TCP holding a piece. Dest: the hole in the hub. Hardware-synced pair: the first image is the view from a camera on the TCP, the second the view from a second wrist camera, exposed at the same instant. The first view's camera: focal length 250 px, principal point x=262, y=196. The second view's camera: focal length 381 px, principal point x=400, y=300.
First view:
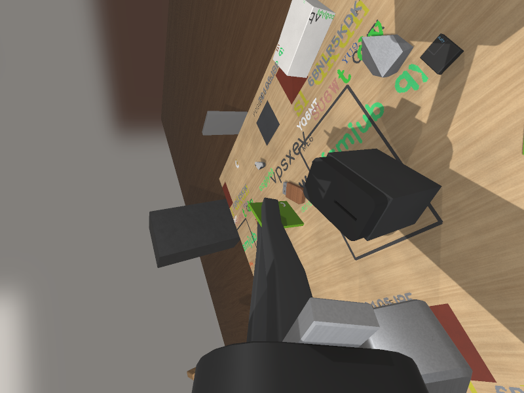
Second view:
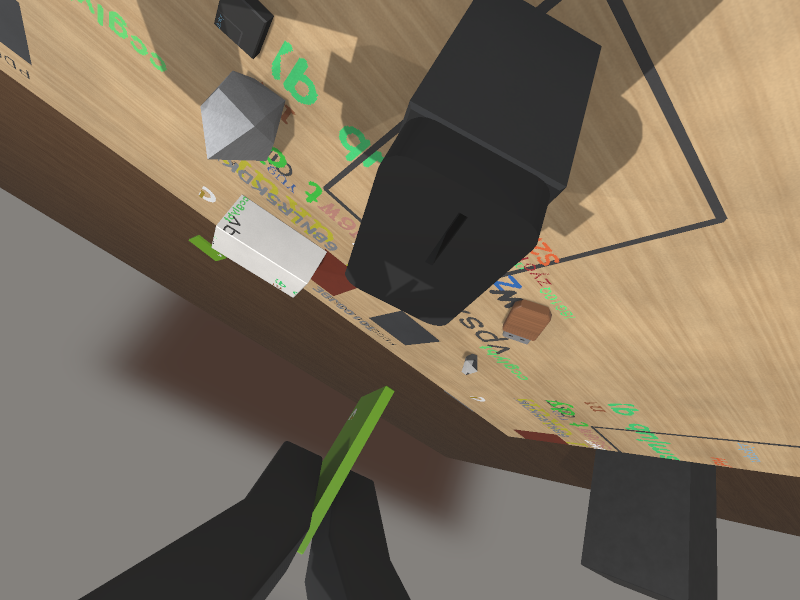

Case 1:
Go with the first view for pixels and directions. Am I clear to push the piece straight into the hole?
Not yet. Tilt the piece's back end 6 deg toward the bottom of the picture and 4 deg to the far side, pivoting on its leading end. Turn it 3 deg counterclockwise, as seen from its back end. Move the piece 6.5 mm toward the bottom of the picture and 6.8 mm to the near side. Then guide it straight in.
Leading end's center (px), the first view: x=294, y=212
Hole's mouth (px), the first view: x=344, y=210
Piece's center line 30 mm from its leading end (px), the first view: x=258, y=216
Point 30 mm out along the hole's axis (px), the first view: x=315, y=217
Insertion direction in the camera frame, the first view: [0.86, -0.15, 0.49]
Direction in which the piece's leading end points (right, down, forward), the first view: [0.84, -0.03, 0.53]
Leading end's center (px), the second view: x=376, y=393
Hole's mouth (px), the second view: x=444, y=241
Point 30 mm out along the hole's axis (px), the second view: x=401, y=340
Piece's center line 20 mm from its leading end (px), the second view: x=327, y=476
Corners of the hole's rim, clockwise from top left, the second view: x=458, y=212, x=468, y=217, x=432, y=265, x=424, y=261
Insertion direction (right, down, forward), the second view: [0.37, -0.81, 0.46]
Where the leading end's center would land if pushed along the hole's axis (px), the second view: x=434, y=260
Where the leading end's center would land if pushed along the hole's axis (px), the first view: x=336, y=203
